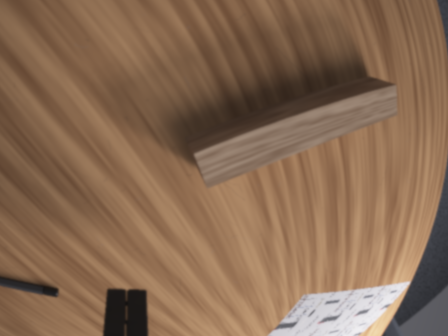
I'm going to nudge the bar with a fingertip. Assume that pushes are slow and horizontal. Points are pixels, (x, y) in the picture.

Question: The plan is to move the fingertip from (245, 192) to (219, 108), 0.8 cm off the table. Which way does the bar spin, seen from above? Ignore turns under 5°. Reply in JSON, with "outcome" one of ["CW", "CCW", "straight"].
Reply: {"outcome": "CW"}
